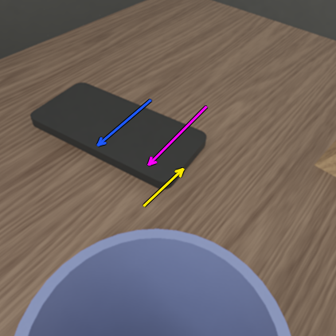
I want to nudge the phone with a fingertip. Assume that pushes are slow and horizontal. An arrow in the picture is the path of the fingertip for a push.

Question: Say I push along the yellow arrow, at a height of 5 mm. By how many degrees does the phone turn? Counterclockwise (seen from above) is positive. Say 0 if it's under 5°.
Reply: 15
